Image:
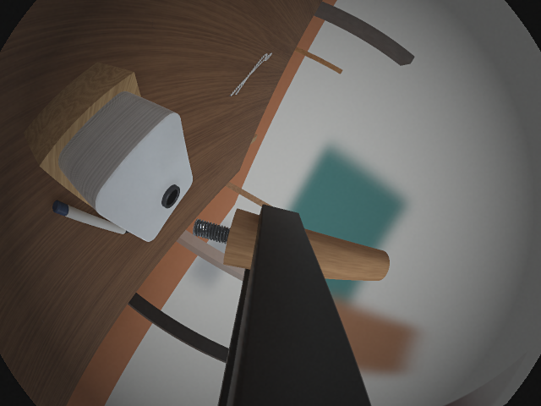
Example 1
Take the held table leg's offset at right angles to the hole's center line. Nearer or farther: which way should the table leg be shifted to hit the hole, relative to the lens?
Farther
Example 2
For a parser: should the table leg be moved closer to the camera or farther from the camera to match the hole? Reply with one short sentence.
It should be moved farther from the camera.
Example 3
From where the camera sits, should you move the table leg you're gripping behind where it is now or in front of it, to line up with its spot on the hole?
Behind
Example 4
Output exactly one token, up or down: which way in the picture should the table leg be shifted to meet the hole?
up
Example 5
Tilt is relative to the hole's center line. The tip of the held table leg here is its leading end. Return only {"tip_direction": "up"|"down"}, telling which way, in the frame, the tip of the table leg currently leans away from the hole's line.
{"tip_direction": "down"}
